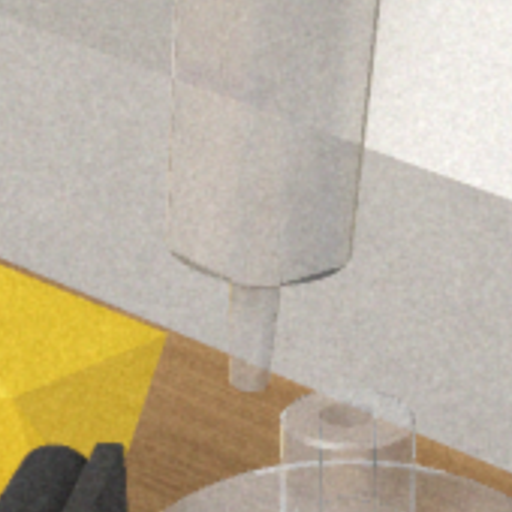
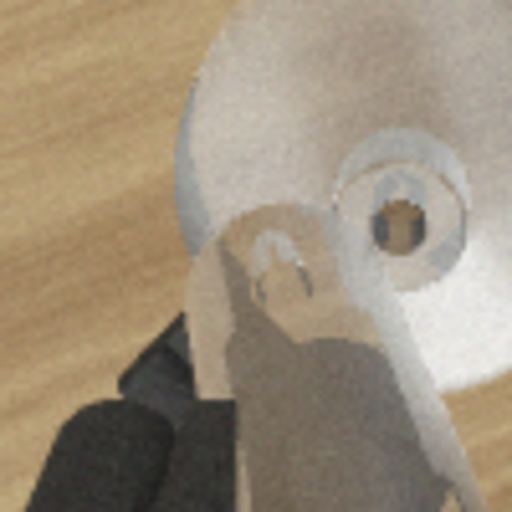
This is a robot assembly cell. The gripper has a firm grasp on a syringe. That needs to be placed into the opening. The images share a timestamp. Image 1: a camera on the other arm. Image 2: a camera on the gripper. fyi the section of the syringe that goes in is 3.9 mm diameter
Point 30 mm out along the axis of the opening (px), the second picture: [393, 357]
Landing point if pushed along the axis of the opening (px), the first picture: [249, 385]
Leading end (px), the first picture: [248, 381]
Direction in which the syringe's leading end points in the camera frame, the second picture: [-0.15, -0.29, 0.94]
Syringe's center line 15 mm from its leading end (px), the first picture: [261, 209]
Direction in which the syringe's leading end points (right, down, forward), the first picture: [-0.10, 0.87, 0.48]
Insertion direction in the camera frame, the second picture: [0.00, -0.29, 0.96]
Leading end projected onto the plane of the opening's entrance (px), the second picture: [273, 249]
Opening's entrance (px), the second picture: [399, 228]
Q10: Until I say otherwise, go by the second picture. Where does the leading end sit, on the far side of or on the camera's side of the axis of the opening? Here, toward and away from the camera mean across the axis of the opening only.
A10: Far side
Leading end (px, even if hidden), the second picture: [273, 251]
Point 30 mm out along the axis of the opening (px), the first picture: [347, 19]
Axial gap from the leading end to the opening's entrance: 0.4 mm
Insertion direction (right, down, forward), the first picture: [0.00, 0.92, 0.39]
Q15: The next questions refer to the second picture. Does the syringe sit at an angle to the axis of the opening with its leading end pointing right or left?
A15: Left
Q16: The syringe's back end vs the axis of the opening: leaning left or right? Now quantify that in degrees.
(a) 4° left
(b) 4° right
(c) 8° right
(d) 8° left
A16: c
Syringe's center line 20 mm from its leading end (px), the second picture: [297, 336]
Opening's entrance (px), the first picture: [347, 414]
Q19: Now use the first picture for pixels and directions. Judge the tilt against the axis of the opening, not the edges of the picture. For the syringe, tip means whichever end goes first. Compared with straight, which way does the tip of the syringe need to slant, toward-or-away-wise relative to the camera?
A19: Toward the camera
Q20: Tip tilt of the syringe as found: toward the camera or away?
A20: As found, the tip is tilted 6° away from the camera.
